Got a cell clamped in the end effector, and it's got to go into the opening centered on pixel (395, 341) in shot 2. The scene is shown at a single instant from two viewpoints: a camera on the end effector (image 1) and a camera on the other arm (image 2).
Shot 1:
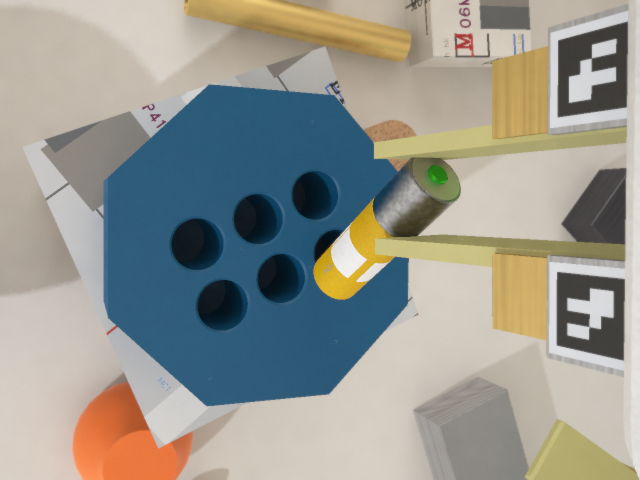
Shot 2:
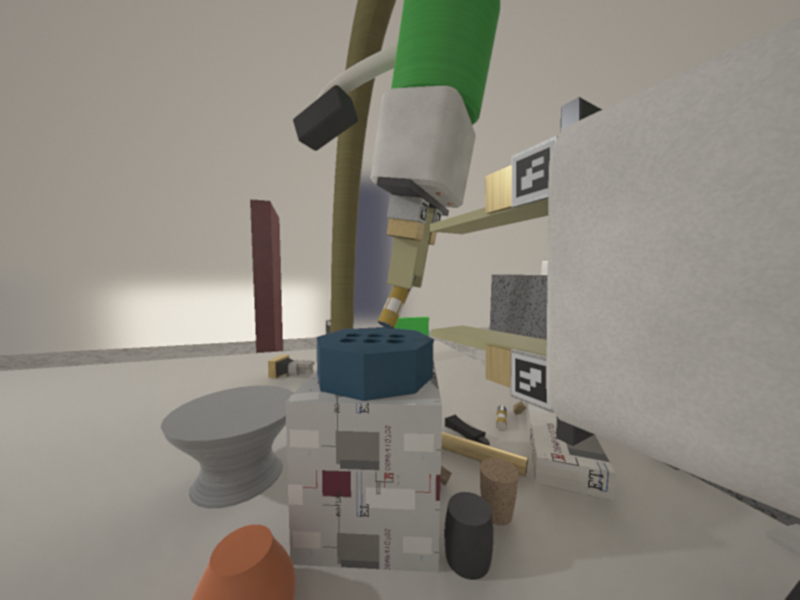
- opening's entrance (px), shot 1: (337, 253)
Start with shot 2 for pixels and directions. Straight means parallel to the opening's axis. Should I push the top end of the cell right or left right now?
Left
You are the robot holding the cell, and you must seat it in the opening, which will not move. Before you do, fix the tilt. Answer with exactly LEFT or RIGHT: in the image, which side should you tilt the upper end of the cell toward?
LEFT
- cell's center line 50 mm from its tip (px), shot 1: (436, 176)
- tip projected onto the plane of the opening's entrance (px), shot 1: (318, 273)
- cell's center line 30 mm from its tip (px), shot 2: (399, 293)
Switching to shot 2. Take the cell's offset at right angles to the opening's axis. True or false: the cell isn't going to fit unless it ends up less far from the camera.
False
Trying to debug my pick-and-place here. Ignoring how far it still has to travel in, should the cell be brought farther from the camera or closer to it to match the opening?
Farther
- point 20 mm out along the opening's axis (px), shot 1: (365, 258)
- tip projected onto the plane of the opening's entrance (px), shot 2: (385, 341)
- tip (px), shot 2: (385, 325)
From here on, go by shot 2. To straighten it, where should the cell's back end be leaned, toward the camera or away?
It should be leaned toward the camera.
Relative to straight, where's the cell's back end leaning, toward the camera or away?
It's leaning away from the camera.
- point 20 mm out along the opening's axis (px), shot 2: (395, 316)
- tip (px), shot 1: (335, 277)
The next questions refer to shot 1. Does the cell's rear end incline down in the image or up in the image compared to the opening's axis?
up
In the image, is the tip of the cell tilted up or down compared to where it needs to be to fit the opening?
down
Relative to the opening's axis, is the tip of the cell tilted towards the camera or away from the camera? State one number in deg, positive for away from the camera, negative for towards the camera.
-1.2
